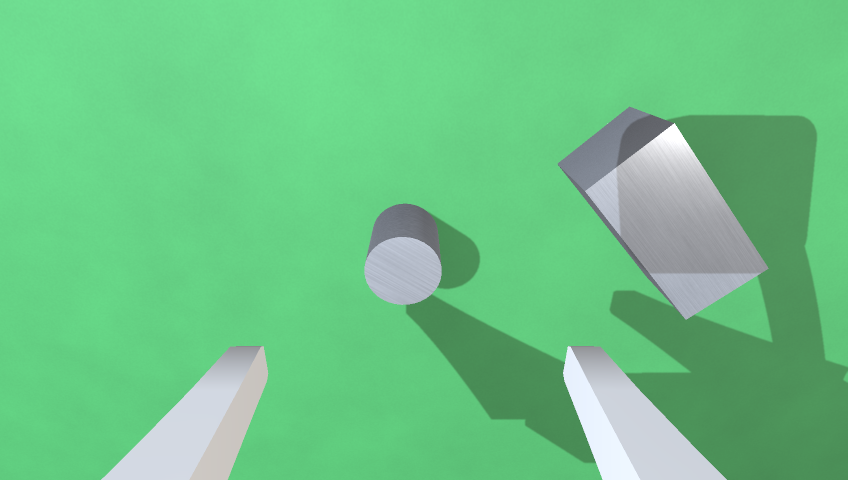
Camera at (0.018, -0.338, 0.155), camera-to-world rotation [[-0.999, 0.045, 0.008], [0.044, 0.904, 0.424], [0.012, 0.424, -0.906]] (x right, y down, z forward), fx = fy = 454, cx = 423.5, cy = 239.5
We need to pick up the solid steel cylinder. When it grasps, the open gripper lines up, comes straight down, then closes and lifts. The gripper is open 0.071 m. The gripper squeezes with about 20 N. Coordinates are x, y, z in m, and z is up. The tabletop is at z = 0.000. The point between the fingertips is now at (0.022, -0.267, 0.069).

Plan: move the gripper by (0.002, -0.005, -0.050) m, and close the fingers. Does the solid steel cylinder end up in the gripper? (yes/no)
yes
